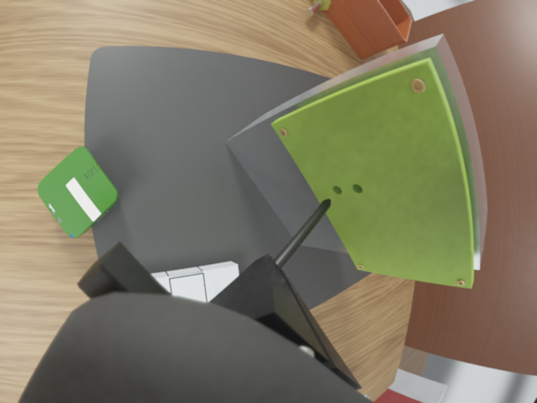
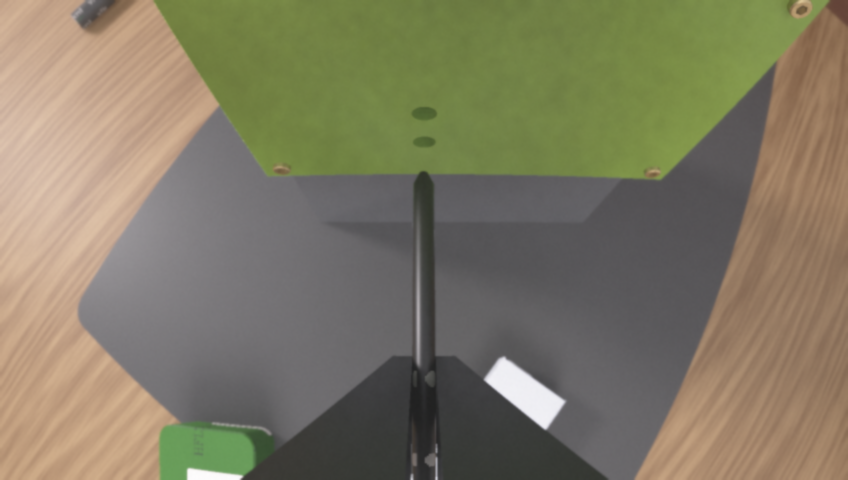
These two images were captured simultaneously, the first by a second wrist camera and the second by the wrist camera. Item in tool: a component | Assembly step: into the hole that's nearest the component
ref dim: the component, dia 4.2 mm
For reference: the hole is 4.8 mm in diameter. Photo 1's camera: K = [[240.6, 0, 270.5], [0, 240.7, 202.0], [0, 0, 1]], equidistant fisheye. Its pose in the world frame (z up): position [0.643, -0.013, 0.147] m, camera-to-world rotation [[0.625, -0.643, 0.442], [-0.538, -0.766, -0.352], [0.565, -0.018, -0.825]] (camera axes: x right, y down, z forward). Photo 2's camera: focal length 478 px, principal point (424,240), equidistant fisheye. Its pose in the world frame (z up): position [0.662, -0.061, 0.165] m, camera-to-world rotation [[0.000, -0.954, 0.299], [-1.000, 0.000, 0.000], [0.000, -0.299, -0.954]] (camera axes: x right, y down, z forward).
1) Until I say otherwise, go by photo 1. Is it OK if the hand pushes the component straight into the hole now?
Yes. It's lined up and straight, so slide it straight in.
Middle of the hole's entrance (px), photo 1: (337,190)
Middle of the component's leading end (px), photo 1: (329,200)
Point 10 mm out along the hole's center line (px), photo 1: (325,204)
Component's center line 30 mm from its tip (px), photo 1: (287,252)
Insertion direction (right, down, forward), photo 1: [0.63, -0.64, 0.44]
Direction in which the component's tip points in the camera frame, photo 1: [0.63, -0.64, 0.44]
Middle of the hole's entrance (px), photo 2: (424,142)
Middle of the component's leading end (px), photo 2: (423,172)
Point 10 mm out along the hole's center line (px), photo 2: (424,186)
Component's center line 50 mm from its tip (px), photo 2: (424,434)
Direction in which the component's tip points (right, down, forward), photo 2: [0.00, -0.95, 0.30]
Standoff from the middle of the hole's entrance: 7.1 mm
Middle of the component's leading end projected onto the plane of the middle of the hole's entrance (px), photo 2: (423,142)
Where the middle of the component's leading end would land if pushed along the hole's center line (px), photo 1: (337,189)
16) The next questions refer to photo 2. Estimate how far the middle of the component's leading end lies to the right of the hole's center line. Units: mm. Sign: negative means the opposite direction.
-0.1
